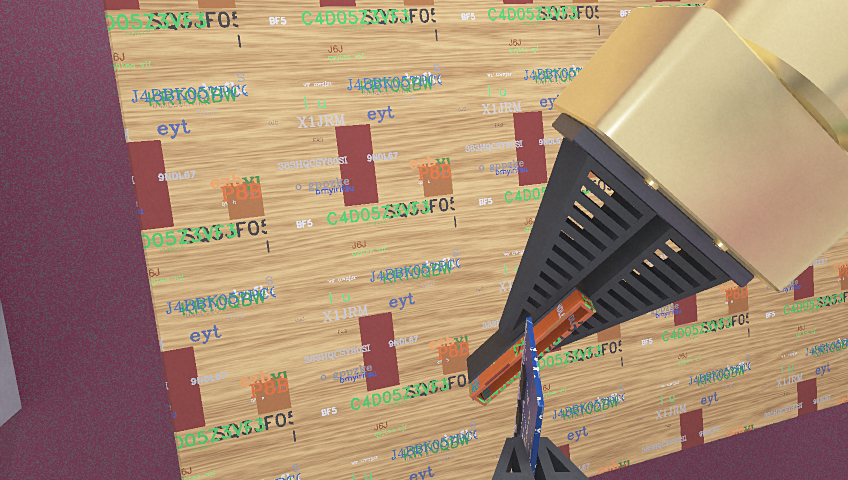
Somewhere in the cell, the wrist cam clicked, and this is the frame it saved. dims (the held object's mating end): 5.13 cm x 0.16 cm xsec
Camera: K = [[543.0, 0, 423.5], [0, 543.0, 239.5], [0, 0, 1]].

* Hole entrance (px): [529, 357]
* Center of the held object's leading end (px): [521, 381]
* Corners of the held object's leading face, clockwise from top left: [526, 318], [531, 318], [517, 436], [512, 436]
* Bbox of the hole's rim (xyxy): [476, 307, 588, 402]
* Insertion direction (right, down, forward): [0.02, -0.47, 0.88]
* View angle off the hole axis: 41.3 deg
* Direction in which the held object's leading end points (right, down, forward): [0.10, -0.41, 0.91]
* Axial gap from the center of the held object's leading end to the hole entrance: 12 mm
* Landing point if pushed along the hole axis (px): [516, 357]
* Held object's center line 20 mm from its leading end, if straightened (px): [530, 426]
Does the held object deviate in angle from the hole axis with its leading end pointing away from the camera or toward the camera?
Away
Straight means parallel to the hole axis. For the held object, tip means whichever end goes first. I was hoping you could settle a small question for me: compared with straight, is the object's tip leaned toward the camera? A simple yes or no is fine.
No
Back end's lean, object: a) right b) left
b
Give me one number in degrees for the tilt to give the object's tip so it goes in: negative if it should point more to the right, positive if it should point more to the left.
+3.7°
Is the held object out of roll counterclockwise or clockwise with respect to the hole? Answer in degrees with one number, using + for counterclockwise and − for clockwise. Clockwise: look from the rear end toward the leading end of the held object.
38.1
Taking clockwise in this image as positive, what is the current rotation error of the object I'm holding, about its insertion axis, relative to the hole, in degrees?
-38.1°
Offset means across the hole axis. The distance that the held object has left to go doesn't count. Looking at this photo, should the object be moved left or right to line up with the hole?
It should be moved right.
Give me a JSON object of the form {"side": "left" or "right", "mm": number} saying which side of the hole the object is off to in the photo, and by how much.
{"side": "left", "mm": 5}
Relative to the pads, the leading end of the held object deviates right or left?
Right
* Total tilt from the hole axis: 6.0 deg
